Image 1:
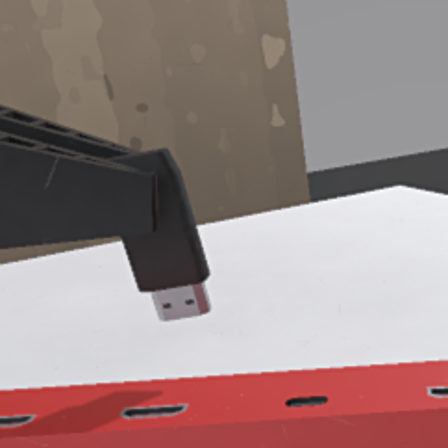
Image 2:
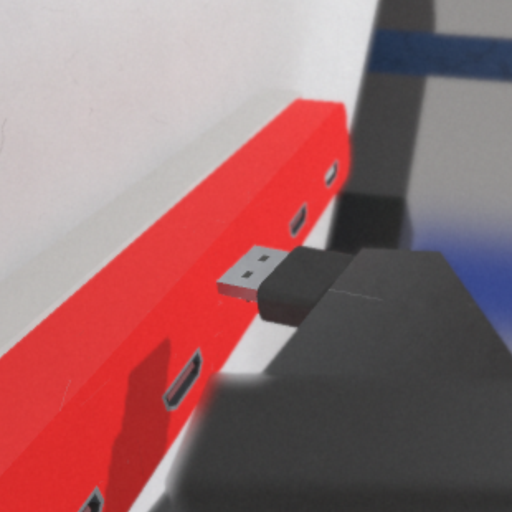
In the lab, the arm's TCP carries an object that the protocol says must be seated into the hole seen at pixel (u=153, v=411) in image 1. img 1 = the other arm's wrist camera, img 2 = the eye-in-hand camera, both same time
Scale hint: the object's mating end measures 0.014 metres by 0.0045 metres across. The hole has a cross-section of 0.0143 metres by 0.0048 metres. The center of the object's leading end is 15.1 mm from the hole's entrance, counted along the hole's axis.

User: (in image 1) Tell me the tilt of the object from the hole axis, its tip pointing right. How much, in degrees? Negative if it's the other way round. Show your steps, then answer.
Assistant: Tip at (185, 316)
30 mm back along its center line: (151, 205)
If it were straight, that would be at (164, 203)
The difference has a component of 13.5 px left
At about 4.1 px/mm, that's 13.5 / 4.1 = 3.3 mm
Its tail end leans asin(3.3 / 30) = 6° that way, so its tip points right
Answer: 6
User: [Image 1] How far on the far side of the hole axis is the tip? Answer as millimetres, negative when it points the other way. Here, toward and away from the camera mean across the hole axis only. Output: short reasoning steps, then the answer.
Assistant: Image 1: tip at (185, 316), hole at (153, 411)
Image 2: tip at (237, 272), hole at (184, 381)
Let g be the gap along the axis, d the offset away from image 1's camera, and s the offset to the right in image 1
s ≈ 12.2 mm
In image 1 it looks 23.4 mm out along the axis: 0.93 g + 0.38 d - 0.01 s = 23.4
In image 2 it looks 5.2 mm out along the axis: 0.89 g - 0.42 d + 0.2 s = 5.2
Solving: g = 15.0 mm, d = 25.2 mm
Answer: 25.2
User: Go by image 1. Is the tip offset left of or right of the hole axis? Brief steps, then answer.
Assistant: Tip at (185, 316), hole at (153, 411)
Gap along the axis ≈ 15.1 mm
Pushed straight in, it lands at (194, 368)
Its miss has a component of 49.0 px right
Scale that way ≈ 4.01 px/mm
Offset = 49.0 / 4.01 = 12.2 mm
Answer: Right
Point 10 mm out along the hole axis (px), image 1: (145, 374)
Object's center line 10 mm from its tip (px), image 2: (285, 281)
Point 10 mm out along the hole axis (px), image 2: (228, 387)
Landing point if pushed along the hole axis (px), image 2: (163, 263)
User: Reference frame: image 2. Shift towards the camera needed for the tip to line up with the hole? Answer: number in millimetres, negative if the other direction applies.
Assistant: -15.3
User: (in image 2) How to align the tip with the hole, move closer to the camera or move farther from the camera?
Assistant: Farther
